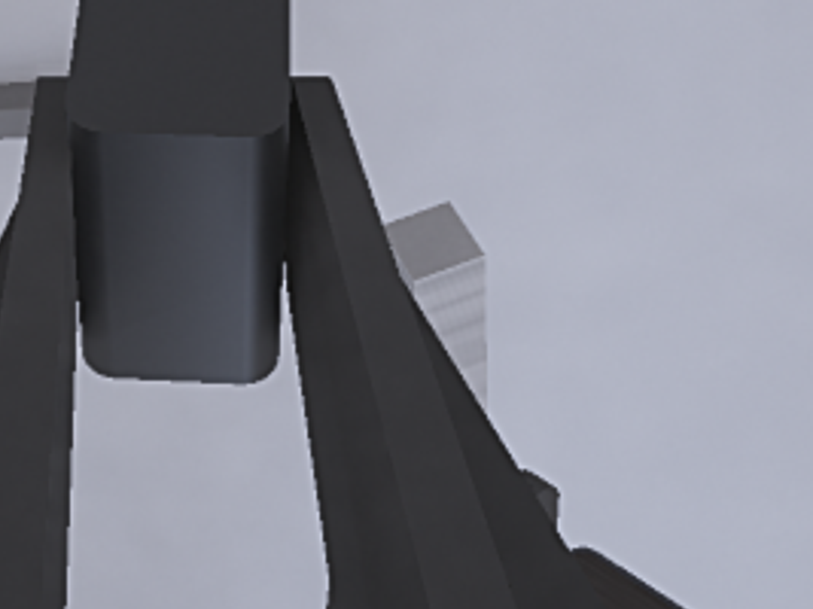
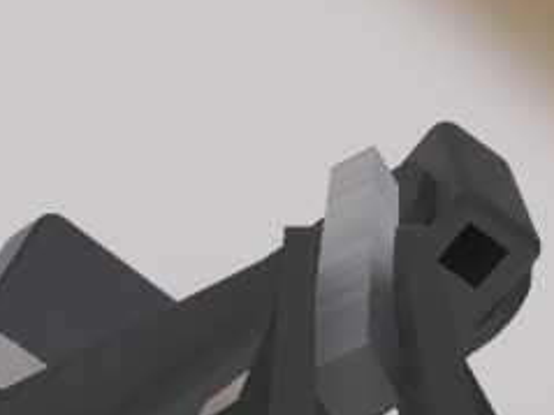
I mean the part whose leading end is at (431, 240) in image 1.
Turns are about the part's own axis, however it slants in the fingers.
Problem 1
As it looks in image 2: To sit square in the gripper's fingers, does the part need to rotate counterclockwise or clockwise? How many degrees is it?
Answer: Clockwise, 29 degrees
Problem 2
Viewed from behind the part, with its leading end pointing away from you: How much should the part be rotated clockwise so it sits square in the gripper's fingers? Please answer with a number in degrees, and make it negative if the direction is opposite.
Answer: +29
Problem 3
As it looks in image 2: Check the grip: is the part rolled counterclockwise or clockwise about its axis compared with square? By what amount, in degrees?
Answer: Counterclockwise, 29 degrees
